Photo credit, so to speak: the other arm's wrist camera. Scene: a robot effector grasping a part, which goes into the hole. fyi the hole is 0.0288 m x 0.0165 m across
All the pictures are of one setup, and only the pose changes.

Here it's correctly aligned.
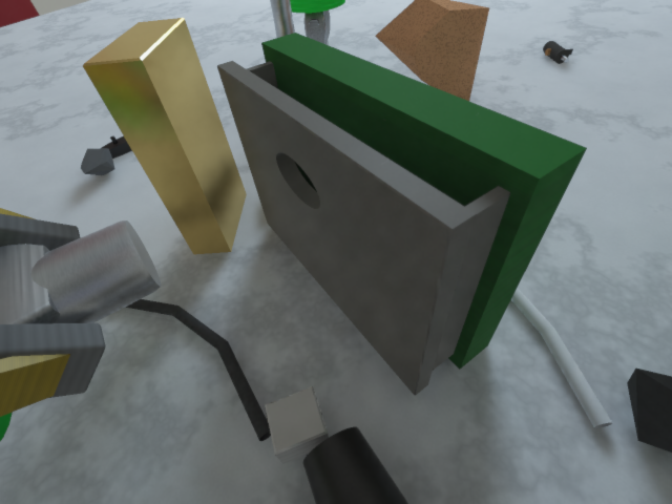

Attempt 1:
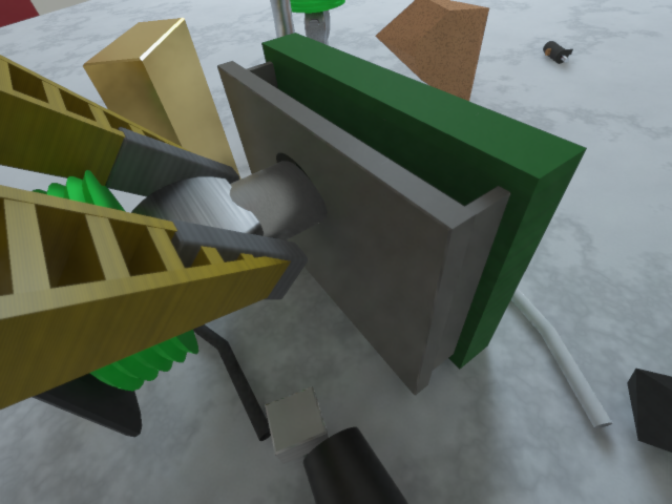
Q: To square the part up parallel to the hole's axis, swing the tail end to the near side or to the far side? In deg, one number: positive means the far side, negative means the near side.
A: 0
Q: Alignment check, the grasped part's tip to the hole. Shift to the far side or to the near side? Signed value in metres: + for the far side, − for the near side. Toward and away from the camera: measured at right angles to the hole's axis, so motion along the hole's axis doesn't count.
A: +0.0033
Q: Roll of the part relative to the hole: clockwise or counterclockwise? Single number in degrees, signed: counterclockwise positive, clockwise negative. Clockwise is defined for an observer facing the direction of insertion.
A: -4

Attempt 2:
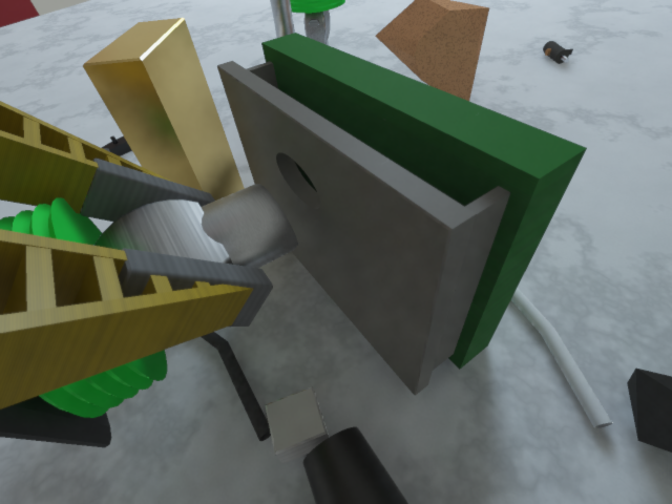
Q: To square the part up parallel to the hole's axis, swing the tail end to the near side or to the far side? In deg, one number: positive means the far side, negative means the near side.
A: -1
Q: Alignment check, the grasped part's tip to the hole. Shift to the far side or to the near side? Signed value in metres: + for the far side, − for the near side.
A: -0.0017
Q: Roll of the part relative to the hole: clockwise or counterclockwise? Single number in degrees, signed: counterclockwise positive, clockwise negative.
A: -12

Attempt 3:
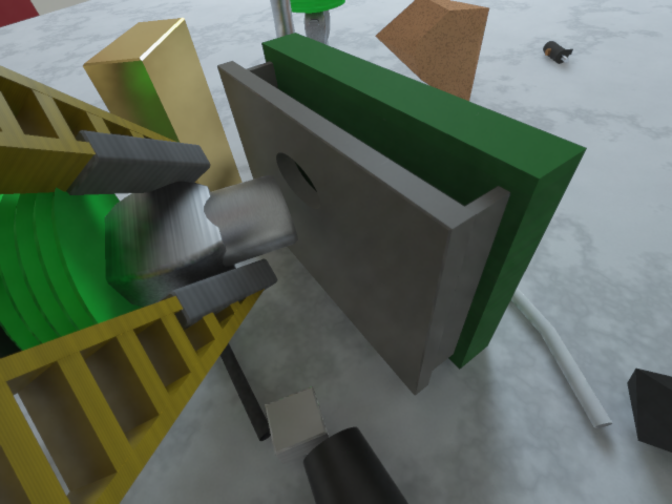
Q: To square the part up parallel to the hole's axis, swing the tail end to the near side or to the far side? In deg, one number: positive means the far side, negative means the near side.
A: -10
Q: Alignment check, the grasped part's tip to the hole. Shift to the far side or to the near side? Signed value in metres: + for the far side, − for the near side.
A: +0.0019
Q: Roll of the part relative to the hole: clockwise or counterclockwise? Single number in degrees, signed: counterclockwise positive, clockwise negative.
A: -7

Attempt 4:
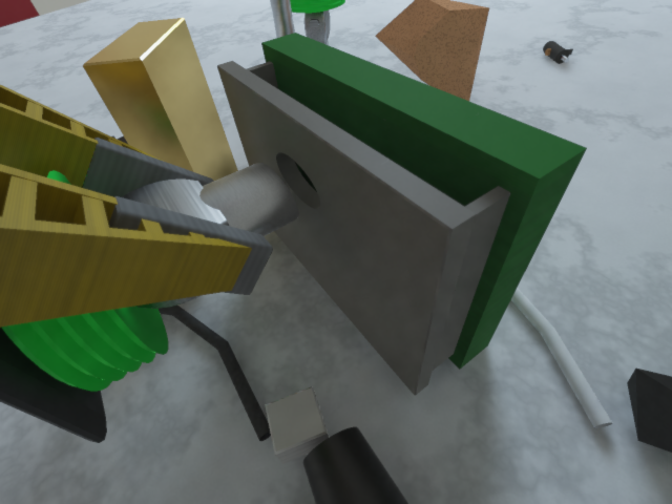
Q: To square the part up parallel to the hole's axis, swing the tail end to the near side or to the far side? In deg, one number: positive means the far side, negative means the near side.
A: 0
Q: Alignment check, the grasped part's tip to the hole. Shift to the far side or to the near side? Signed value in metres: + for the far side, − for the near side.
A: -0.0001
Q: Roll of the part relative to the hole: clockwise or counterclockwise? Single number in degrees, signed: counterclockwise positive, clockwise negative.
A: 0

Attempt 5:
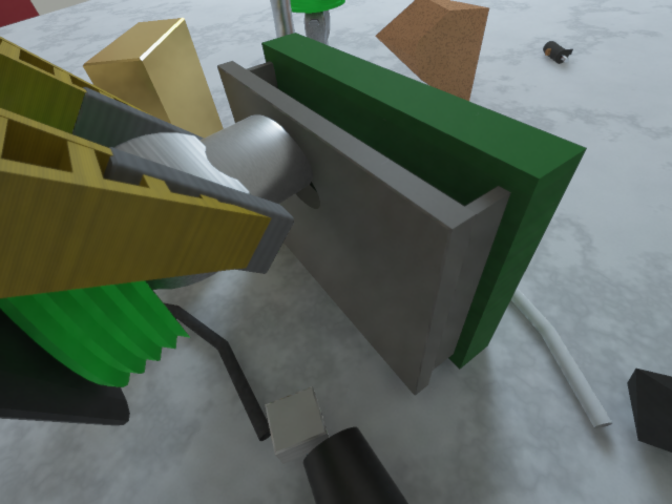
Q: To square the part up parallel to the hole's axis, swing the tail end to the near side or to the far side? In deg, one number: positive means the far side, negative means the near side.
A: +9
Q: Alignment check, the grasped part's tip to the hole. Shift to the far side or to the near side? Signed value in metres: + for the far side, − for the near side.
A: +0.0085
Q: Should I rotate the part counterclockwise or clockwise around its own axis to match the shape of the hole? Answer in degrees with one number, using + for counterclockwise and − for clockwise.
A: +20

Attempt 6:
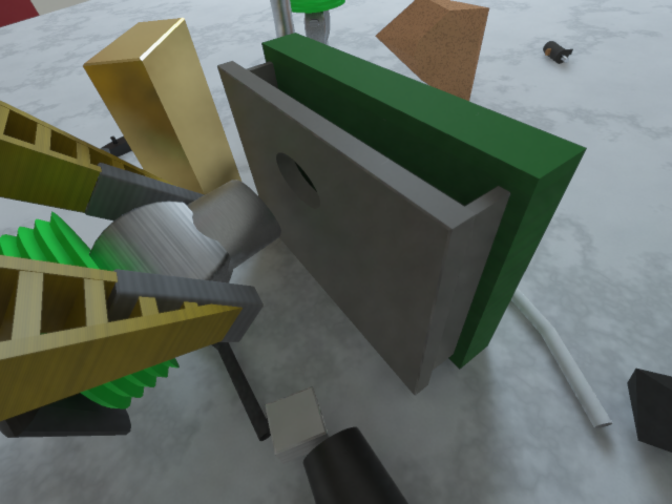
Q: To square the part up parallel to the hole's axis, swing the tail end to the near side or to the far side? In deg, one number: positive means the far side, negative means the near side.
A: +8
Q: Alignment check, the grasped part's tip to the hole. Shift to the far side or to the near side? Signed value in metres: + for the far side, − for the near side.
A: -0.0157
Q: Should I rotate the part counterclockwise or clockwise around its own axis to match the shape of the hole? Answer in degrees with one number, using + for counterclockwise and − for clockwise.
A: +21

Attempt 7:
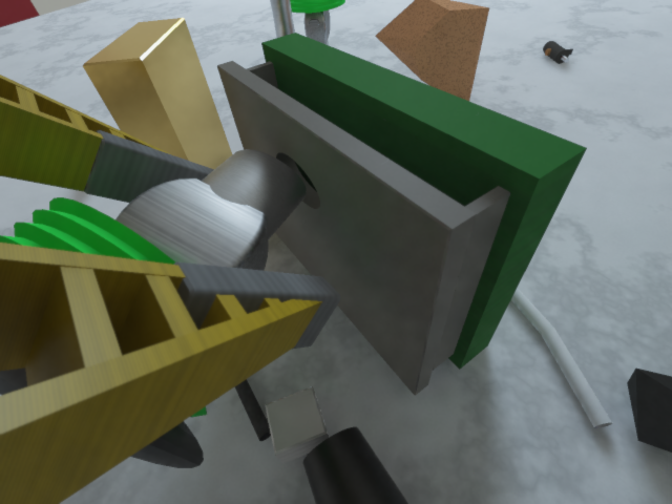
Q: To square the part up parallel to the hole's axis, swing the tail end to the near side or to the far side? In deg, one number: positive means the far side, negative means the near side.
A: +23
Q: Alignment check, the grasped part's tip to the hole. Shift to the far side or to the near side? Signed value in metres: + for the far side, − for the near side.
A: -0.0028
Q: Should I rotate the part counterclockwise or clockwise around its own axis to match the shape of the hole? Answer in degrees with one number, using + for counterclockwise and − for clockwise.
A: +14
